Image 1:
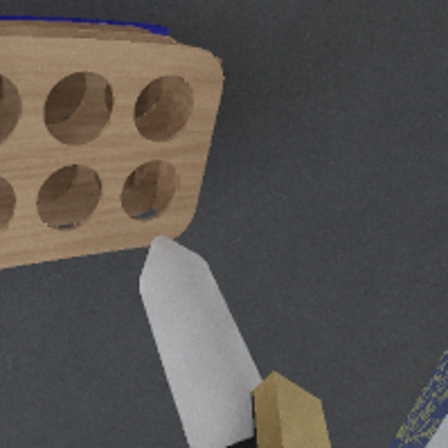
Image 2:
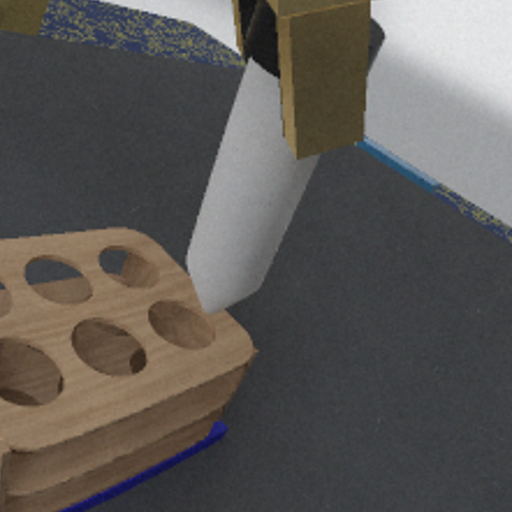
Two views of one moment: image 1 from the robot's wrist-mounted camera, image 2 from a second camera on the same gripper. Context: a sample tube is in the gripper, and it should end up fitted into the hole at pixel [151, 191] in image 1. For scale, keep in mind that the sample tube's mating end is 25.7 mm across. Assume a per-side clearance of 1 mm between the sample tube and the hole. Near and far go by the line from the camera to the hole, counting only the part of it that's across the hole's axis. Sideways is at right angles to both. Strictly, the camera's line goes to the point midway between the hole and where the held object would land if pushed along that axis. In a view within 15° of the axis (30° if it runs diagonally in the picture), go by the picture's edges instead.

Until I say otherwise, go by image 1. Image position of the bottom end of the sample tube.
(160, 242)
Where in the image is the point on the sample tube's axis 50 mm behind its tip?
(195, 333)
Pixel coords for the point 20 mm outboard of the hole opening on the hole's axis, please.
(175, 212)
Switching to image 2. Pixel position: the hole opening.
(182, 323)
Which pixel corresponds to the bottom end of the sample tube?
(210, 306)
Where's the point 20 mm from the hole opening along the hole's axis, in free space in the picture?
(198, 285)
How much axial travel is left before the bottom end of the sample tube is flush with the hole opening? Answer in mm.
21.5 mm
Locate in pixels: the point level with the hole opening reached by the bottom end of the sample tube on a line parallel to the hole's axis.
(191, 347)
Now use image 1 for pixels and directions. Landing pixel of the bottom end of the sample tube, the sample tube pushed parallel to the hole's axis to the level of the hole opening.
(135, 217)
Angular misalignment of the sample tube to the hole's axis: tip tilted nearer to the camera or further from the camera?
further
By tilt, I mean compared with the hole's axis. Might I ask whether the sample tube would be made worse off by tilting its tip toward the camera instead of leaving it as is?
No
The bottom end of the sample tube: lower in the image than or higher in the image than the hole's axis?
lower
